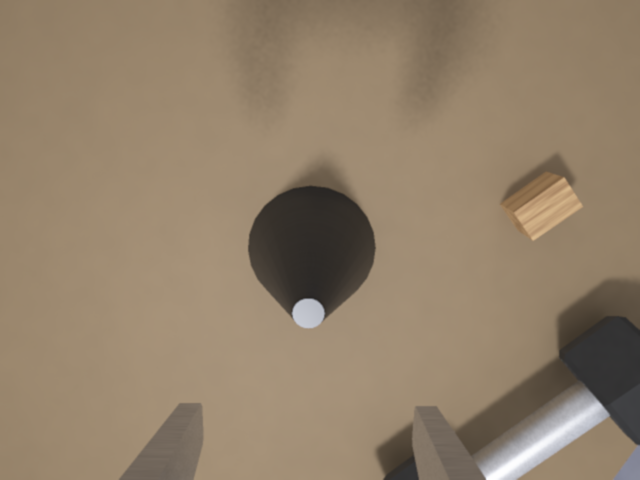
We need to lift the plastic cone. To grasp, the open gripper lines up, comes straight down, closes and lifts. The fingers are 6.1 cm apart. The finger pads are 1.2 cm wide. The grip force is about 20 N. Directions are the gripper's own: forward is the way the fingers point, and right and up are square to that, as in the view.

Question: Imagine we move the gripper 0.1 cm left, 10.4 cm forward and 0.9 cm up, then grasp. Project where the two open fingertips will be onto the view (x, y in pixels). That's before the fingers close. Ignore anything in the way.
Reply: (247, 275) and (375, 277)

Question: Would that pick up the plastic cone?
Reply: Yes.

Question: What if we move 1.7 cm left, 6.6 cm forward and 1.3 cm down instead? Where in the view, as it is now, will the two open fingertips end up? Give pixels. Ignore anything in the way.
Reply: (198, 353) and (344, 355)

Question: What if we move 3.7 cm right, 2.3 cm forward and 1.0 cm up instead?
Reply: (328, 353) and (514, 356)

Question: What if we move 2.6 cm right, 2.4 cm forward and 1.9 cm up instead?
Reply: (295, 327) and (482, 329)
